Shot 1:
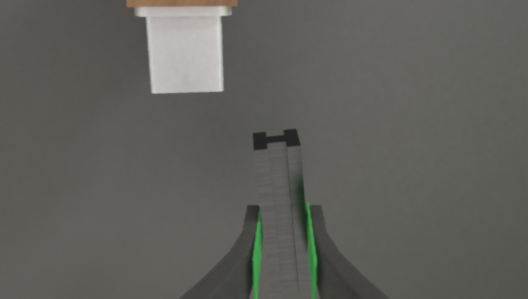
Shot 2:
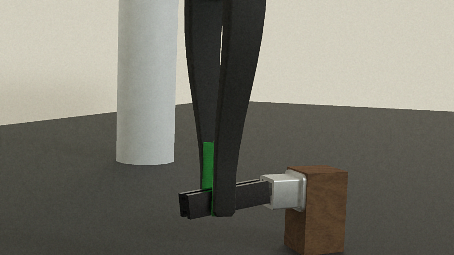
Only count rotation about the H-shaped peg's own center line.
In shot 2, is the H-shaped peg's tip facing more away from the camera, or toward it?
away
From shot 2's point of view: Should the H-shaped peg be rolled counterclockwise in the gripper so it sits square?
yes
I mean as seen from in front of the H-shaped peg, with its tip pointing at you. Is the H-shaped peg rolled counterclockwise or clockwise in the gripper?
counterclockwise
